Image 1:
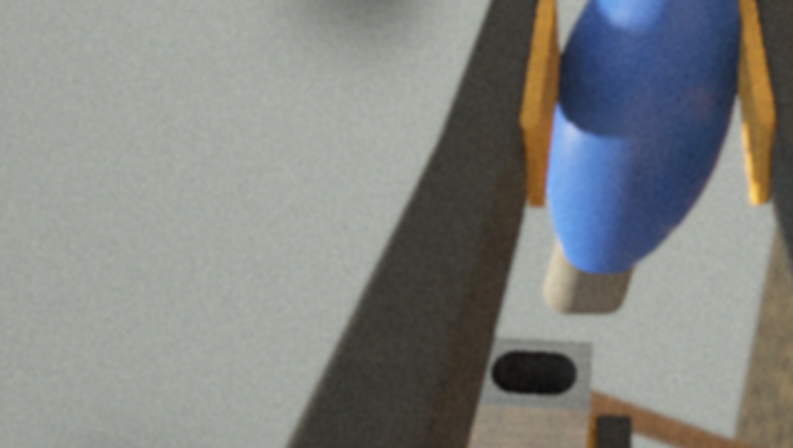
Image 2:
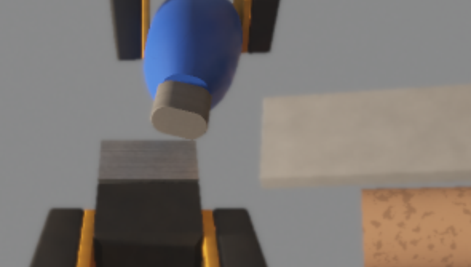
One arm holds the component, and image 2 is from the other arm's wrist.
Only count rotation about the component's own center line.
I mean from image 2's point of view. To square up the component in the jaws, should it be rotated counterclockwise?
Yes
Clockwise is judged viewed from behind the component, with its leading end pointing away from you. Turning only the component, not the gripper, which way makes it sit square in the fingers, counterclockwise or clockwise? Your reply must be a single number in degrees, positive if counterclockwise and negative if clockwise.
-10.9
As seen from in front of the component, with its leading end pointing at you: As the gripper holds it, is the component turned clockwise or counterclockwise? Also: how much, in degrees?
Clockwise, 10.9 degrees
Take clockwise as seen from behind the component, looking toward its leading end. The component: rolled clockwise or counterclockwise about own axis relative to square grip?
Counterclockwise
